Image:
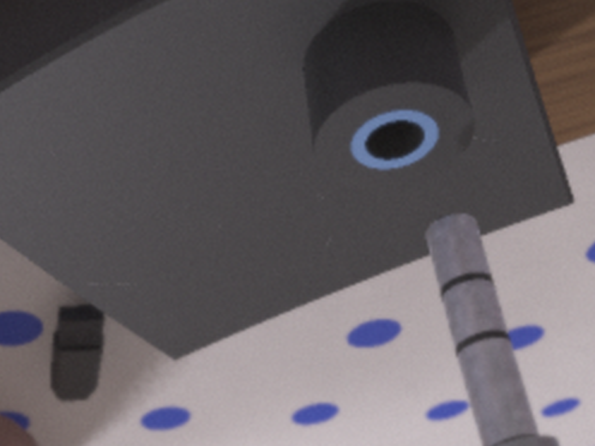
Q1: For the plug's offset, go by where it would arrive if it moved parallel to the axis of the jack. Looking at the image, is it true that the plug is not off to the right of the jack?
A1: No

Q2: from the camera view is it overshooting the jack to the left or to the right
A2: to the right

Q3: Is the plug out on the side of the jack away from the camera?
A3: Yes

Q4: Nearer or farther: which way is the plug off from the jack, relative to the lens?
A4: Farther

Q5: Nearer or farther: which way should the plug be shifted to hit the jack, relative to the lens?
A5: Nearer
